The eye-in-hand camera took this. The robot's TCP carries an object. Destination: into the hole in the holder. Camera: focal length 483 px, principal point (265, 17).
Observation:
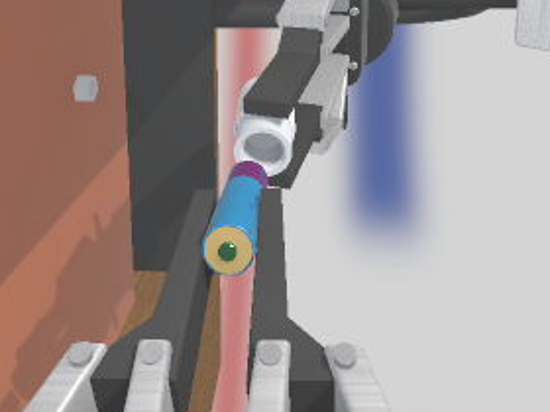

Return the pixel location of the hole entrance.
(262, 152)
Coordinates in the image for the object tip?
(248, 179)
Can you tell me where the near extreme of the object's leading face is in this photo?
(250, 160)
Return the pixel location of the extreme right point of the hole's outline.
(282, 154)
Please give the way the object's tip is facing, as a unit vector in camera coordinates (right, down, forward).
[0.07, -0.04, 1.00]
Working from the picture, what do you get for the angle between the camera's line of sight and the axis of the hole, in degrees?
36
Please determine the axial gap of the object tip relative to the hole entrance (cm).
0.5
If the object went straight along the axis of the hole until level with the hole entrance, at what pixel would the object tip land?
(249, 170)
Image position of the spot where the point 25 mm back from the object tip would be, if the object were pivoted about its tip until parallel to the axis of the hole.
(242, 230)
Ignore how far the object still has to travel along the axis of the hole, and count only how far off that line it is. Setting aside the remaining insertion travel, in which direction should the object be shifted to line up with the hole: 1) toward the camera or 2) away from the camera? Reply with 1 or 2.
1
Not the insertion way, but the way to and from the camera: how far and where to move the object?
8 mm closer to the camera
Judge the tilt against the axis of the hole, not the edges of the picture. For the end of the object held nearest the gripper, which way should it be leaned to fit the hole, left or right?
right
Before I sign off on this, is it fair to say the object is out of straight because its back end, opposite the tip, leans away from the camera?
No
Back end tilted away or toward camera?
toward
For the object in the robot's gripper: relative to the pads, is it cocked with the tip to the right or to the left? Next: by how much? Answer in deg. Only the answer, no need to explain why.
1° right
